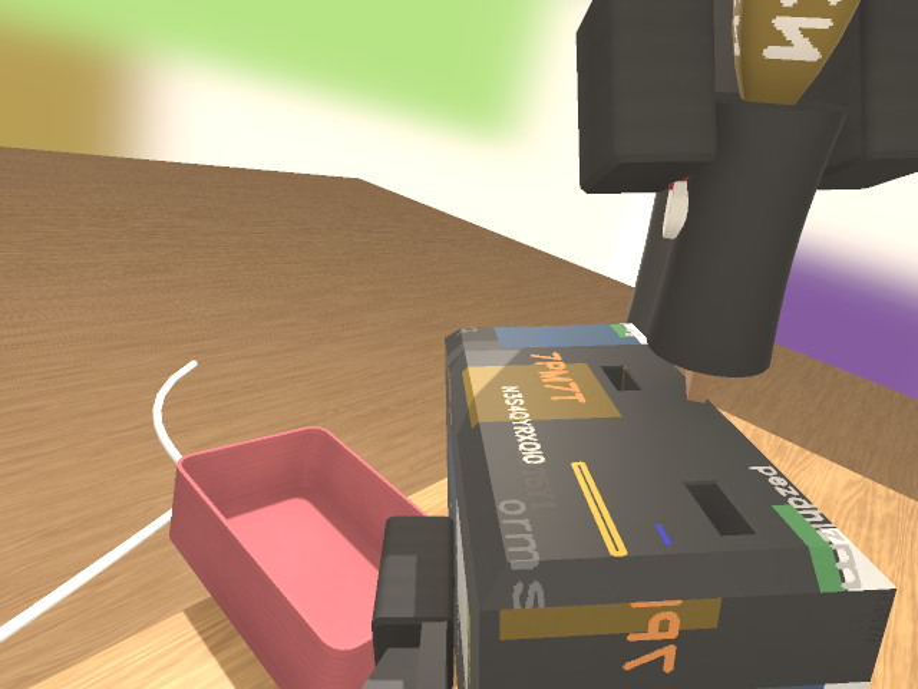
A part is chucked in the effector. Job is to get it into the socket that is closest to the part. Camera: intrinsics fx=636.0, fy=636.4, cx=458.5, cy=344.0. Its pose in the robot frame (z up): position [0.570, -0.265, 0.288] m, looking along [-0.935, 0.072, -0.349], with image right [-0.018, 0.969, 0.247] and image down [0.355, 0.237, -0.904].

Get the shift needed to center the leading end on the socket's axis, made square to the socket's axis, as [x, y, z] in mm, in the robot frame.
[-4.0, -6.5, -1.7]
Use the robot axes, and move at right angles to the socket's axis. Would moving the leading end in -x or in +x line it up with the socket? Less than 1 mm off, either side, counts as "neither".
-x
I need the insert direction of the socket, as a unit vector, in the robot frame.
[0.01, 0.26, -0.97]
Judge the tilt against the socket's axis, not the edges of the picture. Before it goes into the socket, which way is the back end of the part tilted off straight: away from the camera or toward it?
The back end is tilted 5° toward the camera.
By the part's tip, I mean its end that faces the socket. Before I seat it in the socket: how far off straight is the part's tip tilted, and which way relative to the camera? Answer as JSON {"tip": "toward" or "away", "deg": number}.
{"tip": "away", "deg": 5}
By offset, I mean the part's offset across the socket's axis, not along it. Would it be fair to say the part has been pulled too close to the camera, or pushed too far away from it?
pulled
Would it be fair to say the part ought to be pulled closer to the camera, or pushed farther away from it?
pushed
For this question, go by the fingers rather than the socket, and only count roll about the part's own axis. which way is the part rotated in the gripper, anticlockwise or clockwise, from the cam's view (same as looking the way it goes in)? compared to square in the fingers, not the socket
clockwise
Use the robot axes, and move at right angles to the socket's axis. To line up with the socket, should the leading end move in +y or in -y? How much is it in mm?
-y, 6.5 mm
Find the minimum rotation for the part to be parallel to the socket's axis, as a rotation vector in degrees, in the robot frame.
[3, -6, -2]
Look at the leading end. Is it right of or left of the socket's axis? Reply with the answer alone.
right
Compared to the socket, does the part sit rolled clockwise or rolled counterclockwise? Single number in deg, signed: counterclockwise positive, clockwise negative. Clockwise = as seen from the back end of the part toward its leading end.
-19
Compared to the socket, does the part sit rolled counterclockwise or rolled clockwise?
clockwise
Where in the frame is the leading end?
(694, 388)
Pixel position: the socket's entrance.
(621, 377)
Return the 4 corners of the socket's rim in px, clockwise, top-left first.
(601, 366), (623, 366), (642, 389), (618, 390)
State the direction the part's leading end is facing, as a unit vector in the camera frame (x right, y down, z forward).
[-0.05, 0.89, 0.45]
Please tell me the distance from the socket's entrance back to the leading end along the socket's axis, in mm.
0.5 mm
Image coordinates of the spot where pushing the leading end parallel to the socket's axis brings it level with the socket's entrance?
(694, 392)
